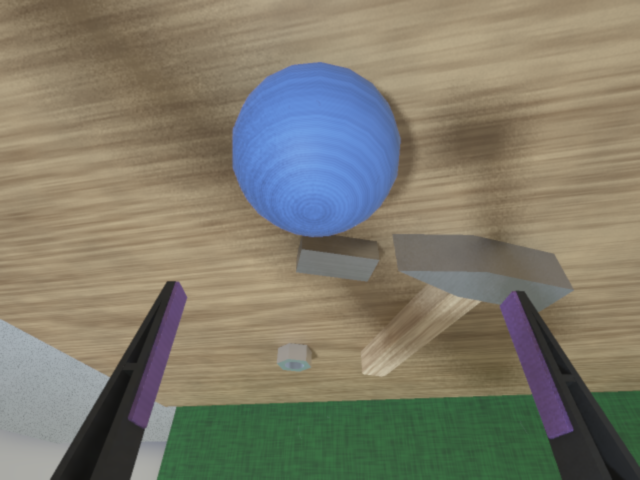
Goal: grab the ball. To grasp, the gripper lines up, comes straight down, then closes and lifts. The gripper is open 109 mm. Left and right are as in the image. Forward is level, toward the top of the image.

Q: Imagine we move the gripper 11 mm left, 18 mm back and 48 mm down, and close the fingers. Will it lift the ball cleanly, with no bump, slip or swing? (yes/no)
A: no

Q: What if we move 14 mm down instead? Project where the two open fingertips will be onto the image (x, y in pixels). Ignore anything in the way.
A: (194, 256) and (492, 265)

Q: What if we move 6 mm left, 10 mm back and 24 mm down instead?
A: (194, 251) and (461, 259)
